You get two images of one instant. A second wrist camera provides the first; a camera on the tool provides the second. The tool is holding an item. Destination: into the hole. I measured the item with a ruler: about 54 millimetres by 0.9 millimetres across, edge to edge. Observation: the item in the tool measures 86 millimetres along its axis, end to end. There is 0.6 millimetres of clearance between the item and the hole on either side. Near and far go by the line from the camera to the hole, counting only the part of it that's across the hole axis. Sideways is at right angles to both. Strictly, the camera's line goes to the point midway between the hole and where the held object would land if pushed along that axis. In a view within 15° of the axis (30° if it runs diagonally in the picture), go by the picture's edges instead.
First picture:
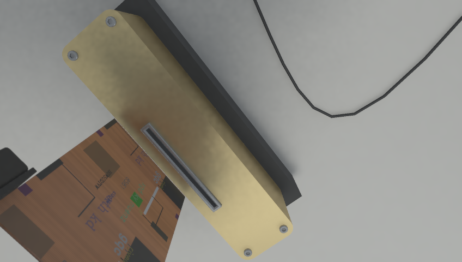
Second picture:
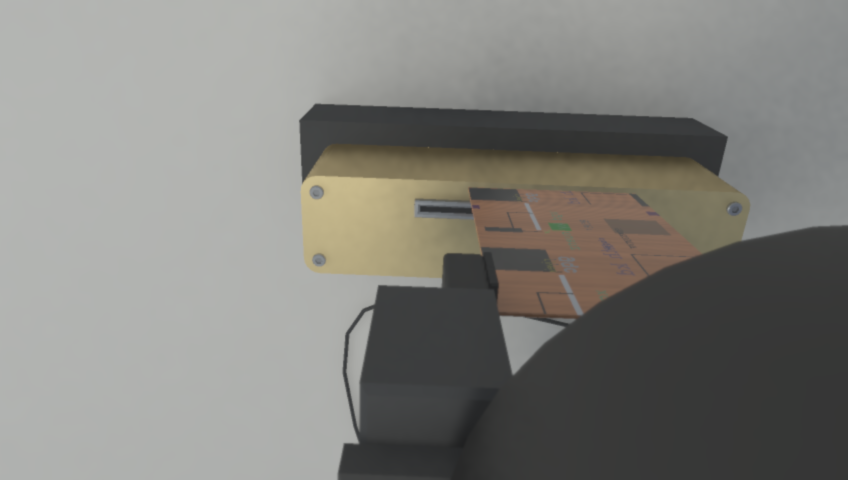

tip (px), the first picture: [150, 159]
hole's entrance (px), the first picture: [182, 169]
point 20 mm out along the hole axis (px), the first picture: [176, 186]
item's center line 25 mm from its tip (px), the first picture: [136, 180]
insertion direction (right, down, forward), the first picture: [0.00, -0.28, 0.96]
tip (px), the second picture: [551, 191]
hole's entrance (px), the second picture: [503, 212]
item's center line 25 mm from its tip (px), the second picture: [567, 216]
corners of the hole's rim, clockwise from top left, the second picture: [420, 206], [586, 213], [585, 219], [420, 212]
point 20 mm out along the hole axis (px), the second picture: [510, 236]
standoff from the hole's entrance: 0.1 cm
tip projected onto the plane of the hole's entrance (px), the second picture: [550, 190]
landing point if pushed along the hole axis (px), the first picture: [151, 158]
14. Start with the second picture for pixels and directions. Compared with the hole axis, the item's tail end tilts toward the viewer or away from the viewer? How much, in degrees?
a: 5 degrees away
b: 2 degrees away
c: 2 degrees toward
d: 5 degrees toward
c
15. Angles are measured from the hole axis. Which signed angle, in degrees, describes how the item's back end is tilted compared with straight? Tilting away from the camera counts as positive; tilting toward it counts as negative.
-2°
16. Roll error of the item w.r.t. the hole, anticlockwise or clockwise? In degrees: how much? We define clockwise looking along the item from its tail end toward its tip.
0 degrees
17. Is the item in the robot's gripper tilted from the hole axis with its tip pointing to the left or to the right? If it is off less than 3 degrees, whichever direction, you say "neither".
neither
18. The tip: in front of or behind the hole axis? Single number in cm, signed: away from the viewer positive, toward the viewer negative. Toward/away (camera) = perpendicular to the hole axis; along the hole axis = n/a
-0.1
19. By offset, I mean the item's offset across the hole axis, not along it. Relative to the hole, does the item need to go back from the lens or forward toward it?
Back from the lens, 1 mm.
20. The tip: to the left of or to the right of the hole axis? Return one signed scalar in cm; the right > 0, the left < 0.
1.7
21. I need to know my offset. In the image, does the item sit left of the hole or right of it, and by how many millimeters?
Right of it, 17 mm
